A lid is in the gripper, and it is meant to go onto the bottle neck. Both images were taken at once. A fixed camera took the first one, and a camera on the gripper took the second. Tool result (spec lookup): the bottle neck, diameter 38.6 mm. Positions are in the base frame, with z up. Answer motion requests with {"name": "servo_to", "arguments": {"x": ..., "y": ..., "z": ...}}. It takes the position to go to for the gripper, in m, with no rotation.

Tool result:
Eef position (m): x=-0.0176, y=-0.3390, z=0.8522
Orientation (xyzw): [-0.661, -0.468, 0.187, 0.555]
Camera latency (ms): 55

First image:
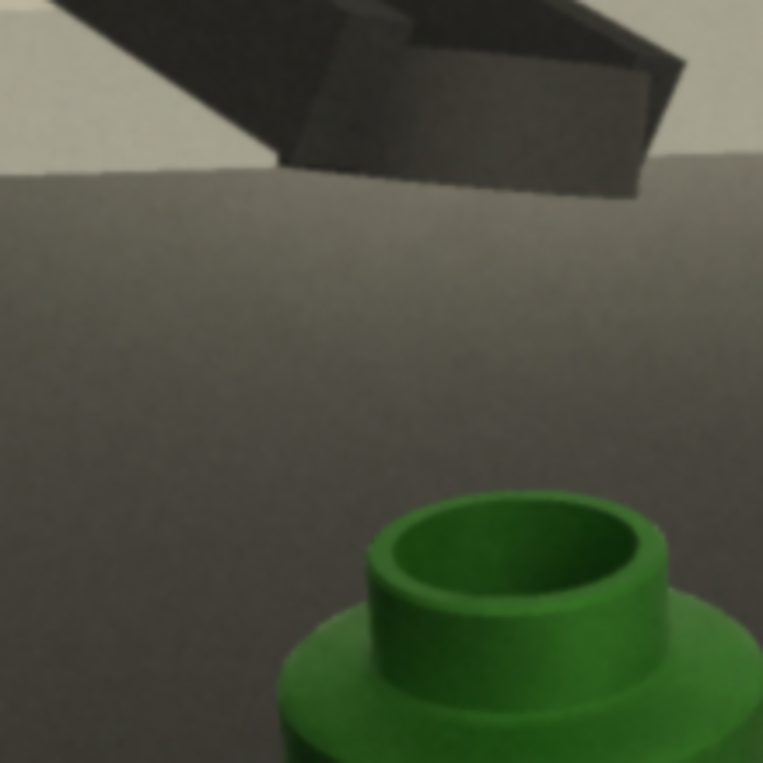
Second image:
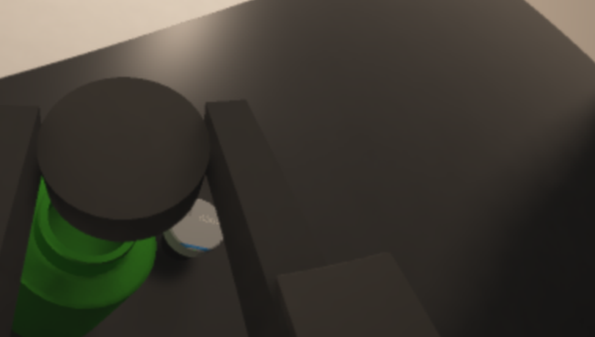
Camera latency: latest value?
55 ms
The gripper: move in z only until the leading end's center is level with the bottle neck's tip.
{"name": "servo_to", "arguments": {"x": -0.0176, "y": -0.3390, "z": 0.8054}}
